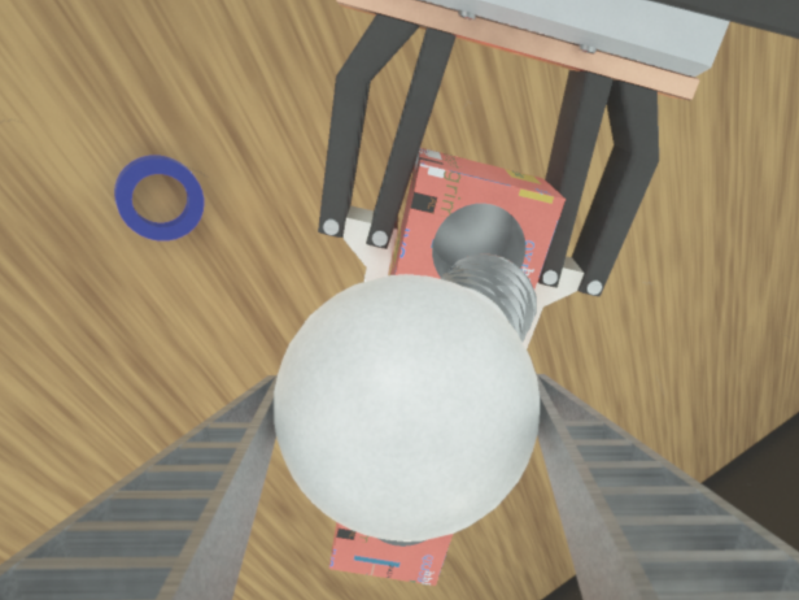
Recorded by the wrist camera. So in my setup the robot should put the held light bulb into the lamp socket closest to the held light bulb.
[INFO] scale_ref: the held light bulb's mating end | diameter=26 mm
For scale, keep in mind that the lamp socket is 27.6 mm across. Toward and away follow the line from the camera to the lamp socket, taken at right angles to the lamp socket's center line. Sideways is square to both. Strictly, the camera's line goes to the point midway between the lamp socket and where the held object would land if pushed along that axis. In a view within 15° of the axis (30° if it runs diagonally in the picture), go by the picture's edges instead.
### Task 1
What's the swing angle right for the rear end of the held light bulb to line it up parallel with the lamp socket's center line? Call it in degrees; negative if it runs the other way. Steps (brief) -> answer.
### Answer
Leading end at [488, 300]
50 mm back along its center line: [418, 392]
If it were straight, that would be at [519, 395]
The difference has a component of 95.0 px left
At about 5.33 px/mm, that's 95.0 / 5.33 = 17.8 mm
Its rear end leans asin(17.8 / 50) = 21° that way, so its leading end points right
Answer: +21
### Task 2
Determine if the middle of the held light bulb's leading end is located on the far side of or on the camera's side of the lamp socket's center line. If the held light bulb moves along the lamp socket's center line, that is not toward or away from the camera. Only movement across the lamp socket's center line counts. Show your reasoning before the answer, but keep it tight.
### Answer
Leading end at [488, 300], lamp socket at [478, 251]
Gap along the axis ≈ 28.6 mm
Pushed straight in, it lands at [476, 267]
Its miss has a component of 14.1 px away from the camera
Scale that way ≈ 3.29 px/mm
Offset = 14.1 / 3.29 = 4.3 mm
Answer: far side
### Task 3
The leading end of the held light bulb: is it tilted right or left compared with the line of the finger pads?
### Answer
right
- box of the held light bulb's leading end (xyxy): [444, 255, 533, 343]
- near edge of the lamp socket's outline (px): [463, 206]
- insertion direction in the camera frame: [-0.02, -0.46, 0.89]
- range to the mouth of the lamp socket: 18.8 cm
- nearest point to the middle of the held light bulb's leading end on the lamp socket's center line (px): [490, 283]
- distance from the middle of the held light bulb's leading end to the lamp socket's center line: 4.8 mm
